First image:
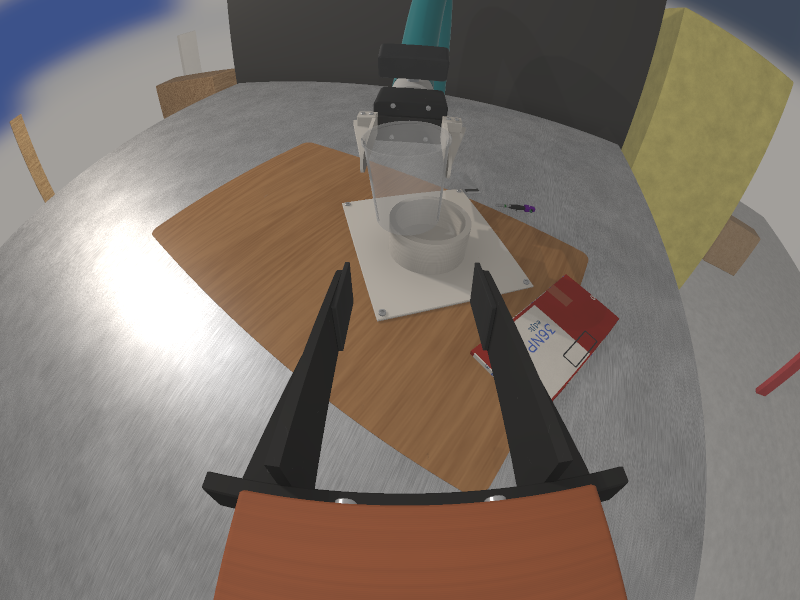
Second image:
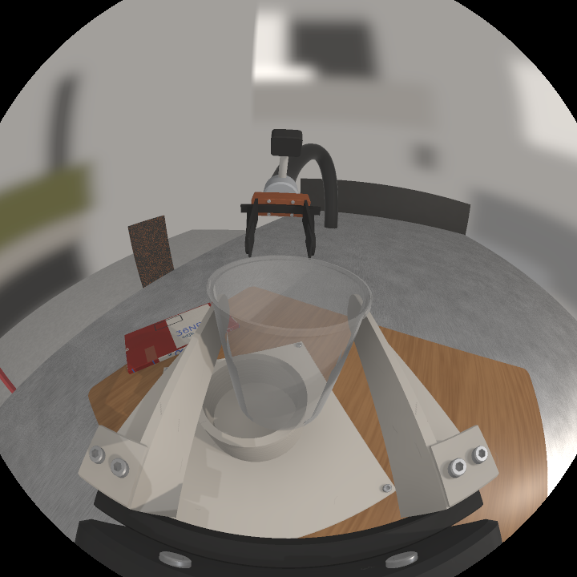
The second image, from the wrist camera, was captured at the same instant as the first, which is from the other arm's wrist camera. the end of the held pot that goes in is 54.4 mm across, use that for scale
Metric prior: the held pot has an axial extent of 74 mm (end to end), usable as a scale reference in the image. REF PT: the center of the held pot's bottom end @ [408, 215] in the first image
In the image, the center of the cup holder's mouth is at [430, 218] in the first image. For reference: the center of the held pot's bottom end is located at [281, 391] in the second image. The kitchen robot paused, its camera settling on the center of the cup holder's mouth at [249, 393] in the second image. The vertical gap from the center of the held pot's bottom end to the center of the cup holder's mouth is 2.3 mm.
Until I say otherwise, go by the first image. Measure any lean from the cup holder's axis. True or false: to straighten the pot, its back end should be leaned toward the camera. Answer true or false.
false
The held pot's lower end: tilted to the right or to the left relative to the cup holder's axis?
right
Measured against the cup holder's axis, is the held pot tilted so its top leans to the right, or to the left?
left
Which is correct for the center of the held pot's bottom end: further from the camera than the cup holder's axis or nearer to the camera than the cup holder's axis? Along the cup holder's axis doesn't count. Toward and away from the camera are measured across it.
nearer
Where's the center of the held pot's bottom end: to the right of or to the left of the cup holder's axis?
left
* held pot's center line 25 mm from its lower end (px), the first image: [407, 191]
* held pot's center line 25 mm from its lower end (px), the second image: [283, 364]
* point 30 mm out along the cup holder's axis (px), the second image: [241, 363]
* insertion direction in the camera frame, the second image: [0.00, 0.88, 0.47]
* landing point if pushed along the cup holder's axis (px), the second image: [281, 393]
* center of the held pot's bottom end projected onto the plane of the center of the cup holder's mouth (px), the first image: [407, 217]
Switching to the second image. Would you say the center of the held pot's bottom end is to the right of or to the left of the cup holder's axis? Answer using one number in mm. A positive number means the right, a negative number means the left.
19.9
